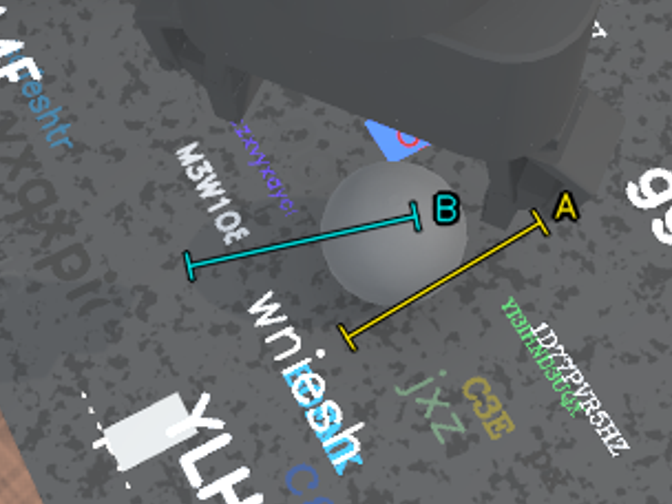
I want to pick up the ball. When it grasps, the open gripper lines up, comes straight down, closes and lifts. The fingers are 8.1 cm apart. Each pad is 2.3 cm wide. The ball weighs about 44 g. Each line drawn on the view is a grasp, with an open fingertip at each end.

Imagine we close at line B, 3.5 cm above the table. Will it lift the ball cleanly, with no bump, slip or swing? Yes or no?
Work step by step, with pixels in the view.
Open fingertips: (189, 266) and (415, 216)
Way in: a finger hits the ball at (418, 198).
Answer: No
